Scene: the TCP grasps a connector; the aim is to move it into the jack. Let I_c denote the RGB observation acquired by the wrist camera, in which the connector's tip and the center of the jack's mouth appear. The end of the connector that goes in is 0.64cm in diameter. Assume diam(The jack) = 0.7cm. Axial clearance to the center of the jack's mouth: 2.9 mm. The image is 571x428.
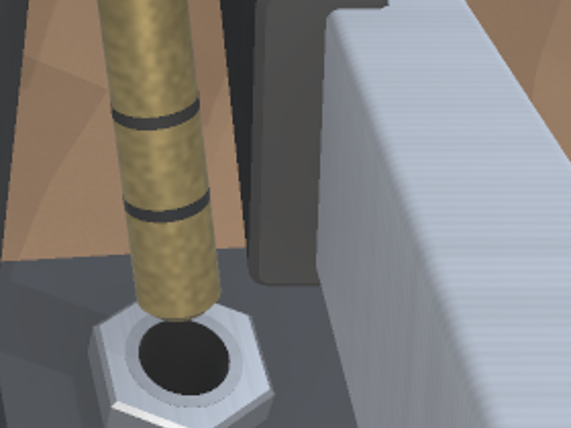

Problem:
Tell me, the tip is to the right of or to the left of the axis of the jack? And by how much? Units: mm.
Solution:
1.3 mm left
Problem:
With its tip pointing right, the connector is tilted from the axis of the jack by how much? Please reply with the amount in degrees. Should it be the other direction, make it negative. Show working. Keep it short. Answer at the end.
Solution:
Tip at x=180, y=305
20 mm back along its center line: x=150, y=65
If it were straight, that would be at x=229, y=121
The difference has a component of 92.9 px left
At about 14.33 px/mm, that's 92.9 / 14.33 = 6.5 mm
Its top leans asin(6.5 / 20) = 19° that way, so its tip points right
=> 19
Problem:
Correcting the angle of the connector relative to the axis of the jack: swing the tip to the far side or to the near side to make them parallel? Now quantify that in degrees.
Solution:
15° to the far side
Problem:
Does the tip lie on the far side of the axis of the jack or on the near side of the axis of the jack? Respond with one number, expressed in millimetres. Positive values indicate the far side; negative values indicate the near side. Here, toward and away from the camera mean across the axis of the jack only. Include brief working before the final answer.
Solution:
Tip at x=180, y=305, jack at x=184, y=356
Gap along the axis ≈ 2.9 mm
Pushed straight in, it lands at x=173, y=329
Its miss has a component of 23.8 px to the far side
Scale that way ≈ 10.63 px/mm
Offset = 23.8 / 10.63 = 2.2 mm
=> 2.2
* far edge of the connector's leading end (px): x=187, y=288
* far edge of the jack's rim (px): x=193, y=321
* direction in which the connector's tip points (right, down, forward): [0.12, 0.93, 0.35]
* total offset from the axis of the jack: 2.6 mm
